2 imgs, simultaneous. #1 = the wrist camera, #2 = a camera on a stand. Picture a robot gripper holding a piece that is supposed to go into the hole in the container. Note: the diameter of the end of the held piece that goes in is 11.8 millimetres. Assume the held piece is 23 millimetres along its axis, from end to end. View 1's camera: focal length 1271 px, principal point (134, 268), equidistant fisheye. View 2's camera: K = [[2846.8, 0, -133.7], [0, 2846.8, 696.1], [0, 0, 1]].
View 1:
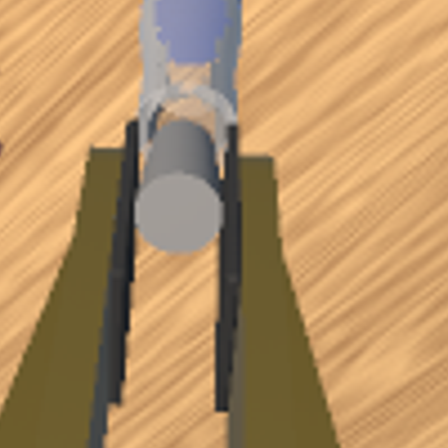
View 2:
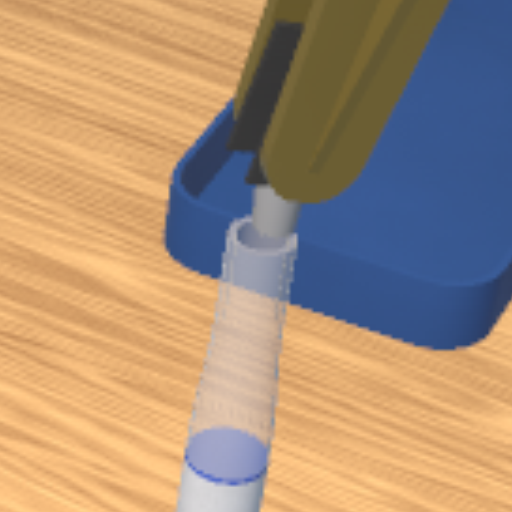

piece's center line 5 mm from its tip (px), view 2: (276, 207)
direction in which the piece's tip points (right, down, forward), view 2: [-0.06, 0.72, 0.69]
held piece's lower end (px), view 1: (182, 149)
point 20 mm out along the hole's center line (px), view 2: (274, 162)
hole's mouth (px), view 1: (186, 131)
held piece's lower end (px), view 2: (273, 225)
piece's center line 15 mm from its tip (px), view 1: (180, 190)
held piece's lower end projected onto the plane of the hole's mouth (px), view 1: (183, 142)
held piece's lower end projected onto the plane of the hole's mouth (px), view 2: (271, 236)
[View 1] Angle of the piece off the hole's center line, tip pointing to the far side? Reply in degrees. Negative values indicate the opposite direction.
-1
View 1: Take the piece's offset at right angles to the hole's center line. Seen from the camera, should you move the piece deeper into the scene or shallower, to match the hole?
Shallower
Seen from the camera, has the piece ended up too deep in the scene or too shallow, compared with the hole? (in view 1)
Too deep
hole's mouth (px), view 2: (263, 235)
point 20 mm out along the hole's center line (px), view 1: (184, 181)
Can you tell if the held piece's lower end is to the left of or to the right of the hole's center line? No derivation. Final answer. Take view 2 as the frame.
right
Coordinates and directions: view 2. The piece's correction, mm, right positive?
-2.0 mm
